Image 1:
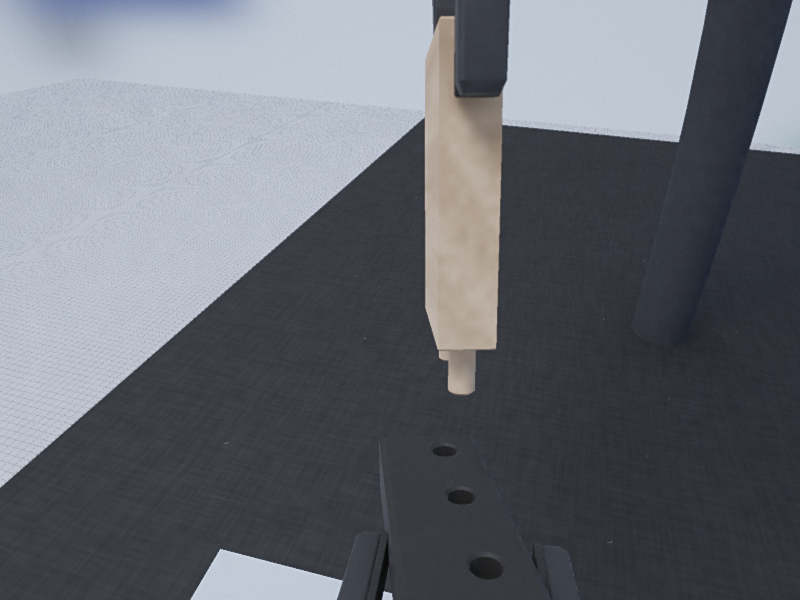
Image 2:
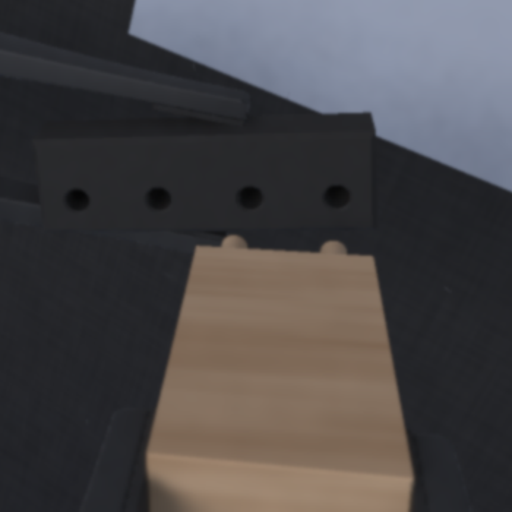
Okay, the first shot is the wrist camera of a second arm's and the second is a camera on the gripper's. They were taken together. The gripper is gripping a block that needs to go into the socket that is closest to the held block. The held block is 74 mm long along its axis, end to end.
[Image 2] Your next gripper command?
Twist the block 4.0° counterclockwise, as seen from its tail end. Shift the block 2.1 mm right. Then guide it straight in.
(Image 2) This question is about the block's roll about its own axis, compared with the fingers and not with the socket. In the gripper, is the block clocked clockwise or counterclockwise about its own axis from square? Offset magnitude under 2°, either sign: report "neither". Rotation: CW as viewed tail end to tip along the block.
neither
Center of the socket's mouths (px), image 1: (452, 470)
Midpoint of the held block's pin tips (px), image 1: (455, 373)
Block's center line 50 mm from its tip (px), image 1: (457, 157)
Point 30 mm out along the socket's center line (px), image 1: (453, 357)
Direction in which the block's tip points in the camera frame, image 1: [0.01, 0.98, 0.22]
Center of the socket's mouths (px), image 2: (293, 198)
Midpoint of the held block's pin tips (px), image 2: (283, 248)
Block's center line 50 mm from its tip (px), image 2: (279, 391)
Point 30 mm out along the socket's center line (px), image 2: (293, 255)
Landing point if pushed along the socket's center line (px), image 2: (285, 199)
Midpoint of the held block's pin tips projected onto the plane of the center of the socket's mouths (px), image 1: (454, 474)
